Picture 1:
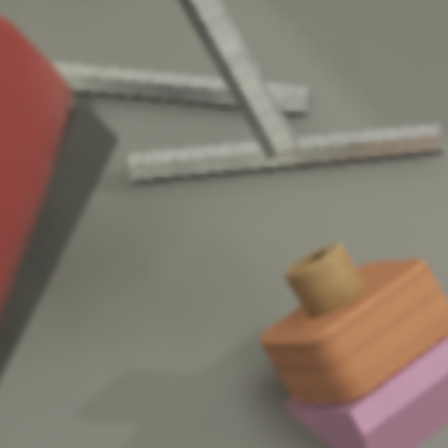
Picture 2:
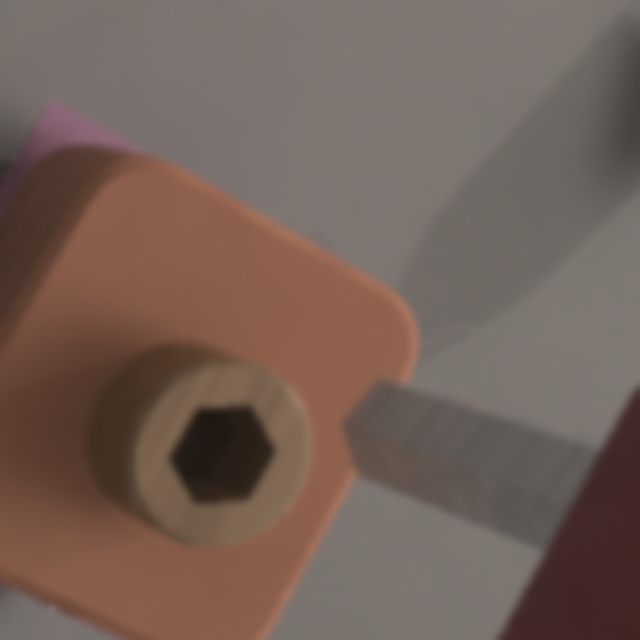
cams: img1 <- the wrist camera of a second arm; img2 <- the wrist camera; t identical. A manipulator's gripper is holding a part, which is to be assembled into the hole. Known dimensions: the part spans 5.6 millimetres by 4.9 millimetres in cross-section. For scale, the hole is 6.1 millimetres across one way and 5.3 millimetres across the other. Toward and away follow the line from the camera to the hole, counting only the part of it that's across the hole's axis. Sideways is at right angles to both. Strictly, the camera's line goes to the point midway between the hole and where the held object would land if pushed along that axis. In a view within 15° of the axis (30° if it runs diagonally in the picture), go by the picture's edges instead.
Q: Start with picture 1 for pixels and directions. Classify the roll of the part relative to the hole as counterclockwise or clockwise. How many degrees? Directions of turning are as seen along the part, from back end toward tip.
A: 12° clockwise
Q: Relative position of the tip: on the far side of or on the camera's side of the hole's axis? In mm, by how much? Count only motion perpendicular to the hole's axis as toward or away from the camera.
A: 1 mm to the far side
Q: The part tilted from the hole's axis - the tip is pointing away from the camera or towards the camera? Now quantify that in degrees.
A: 0°
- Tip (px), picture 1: [283, 151]
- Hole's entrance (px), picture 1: [312, 259]
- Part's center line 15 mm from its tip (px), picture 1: [234, 64]
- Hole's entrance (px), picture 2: [222, 454]
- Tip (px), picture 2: [390, 430]
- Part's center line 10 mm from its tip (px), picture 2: [474, 460]
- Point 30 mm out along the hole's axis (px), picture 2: [445, 562]
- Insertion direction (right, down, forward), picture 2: [-0.55, -0.04, 0.84]
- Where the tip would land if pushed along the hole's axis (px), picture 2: [274, 383]
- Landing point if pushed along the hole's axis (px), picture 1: [336, 243]
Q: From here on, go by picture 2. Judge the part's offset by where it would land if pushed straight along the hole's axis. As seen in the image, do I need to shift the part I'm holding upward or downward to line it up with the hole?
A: downward
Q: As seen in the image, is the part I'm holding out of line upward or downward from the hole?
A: upward
